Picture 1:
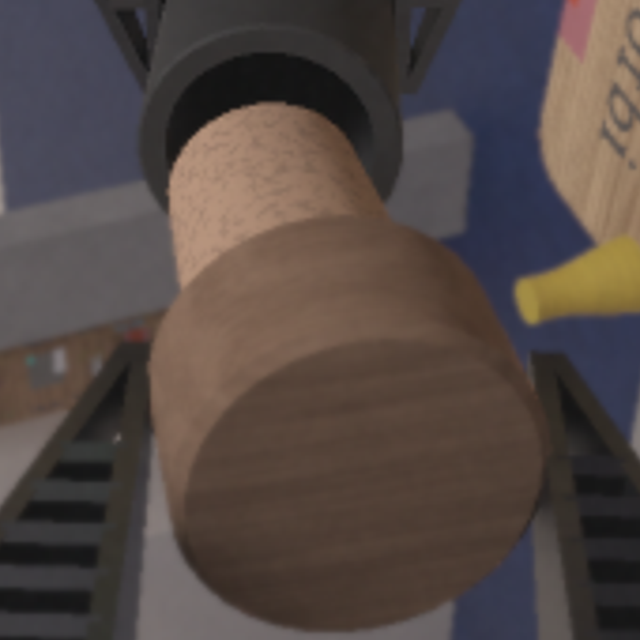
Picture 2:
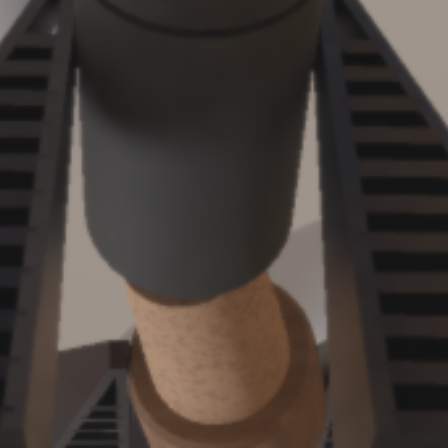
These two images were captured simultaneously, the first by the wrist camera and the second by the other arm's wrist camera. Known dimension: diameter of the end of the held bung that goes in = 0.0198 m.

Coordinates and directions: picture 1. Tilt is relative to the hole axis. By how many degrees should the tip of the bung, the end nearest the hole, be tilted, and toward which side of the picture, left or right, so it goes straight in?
11° to the right
